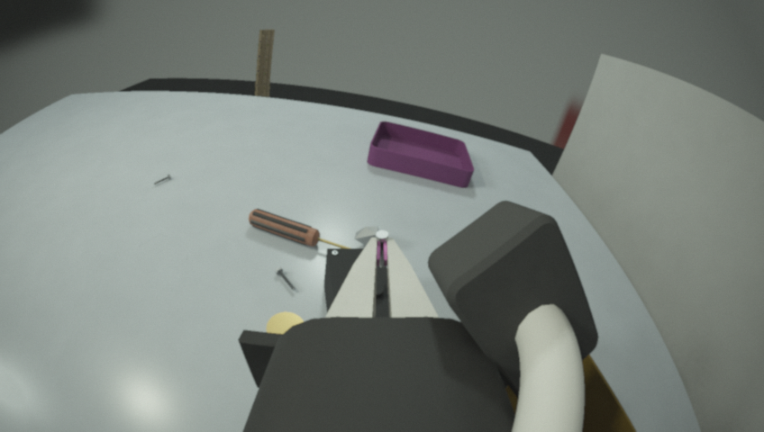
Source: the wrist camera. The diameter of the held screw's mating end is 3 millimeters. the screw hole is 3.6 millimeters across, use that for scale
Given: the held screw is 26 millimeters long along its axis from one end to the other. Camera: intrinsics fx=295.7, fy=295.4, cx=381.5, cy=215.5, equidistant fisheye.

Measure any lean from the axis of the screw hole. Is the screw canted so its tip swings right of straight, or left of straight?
Right

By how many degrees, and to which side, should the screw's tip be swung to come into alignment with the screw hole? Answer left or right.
10.9 degrees, left

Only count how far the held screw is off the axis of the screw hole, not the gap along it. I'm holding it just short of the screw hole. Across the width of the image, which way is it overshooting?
To the right.
